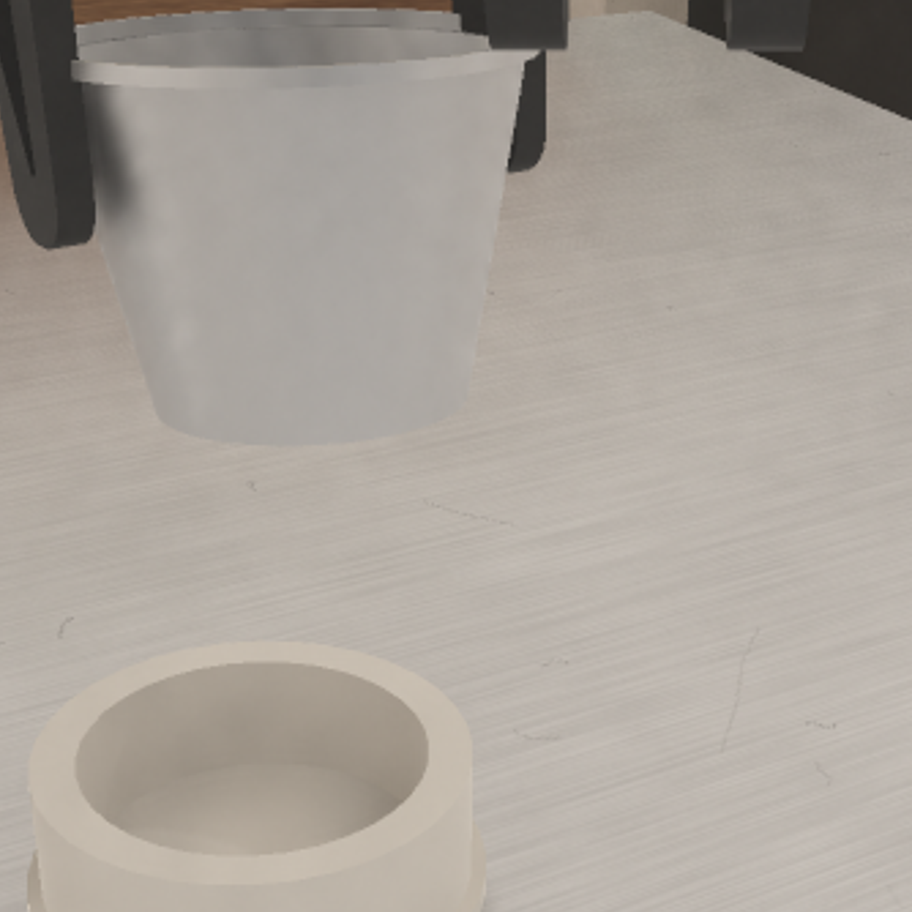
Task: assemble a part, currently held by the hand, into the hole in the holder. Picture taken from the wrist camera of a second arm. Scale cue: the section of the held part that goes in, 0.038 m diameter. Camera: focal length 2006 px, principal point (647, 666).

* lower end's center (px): (313, 399)
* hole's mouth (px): (254, 751)
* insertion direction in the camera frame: [-0.06, 0.85, 0.52]
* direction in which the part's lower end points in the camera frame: [0.00, 0.91, 0.41]
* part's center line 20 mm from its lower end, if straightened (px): (308, 242)
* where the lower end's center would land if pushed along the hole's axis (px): (323, 718)

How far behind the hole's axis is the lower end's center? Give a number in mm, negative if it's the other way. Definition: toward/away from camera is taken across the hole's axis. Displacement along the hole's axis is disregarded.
7.3

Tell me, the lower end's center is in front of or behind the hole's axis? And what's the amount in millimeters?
7.3 mm behind

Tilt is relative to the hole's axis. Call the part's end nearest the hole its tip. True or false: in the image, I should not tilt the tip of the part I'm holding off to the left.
False

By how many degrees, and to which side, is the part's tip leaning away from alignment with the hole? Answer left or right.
2 degrees, right

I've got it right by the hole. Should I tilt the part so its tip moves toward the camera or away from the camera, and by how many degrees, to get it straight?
Tip away from the camera, 8°

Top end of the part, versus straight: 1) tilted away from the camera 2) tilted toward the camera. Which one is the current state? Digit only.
1

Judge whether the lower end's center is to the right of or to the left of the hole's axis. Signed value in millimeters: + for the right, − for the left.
9.2
